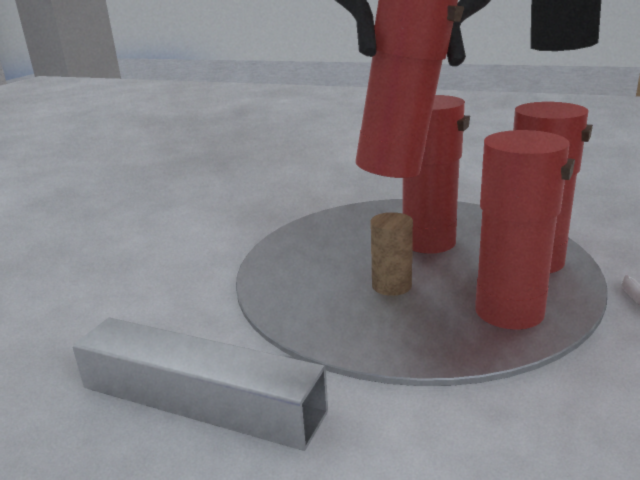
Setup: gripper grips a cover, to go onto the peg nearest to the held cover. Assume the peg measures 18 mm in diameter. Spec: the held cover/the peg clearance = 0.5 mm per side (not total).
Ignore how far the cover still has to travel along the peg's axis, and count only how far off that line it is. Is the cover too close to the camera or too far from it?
Too far
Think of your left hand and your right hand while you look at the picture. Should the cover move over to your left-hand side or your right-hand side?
It should move over to the right-hand side.
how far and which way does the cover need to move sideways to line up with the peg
1.6 mm right
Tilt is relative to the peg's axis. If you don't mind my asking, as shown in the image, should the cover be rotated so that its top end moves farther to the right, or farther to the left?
Its top end should move 10° farther to the left.
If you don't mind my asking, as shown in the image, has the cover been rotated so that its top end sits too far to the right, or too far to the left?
Its top end sits 10° too far to the right.
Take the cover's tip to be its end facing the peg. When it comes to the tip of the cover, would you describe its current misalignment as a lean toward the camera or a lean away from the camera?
Toward
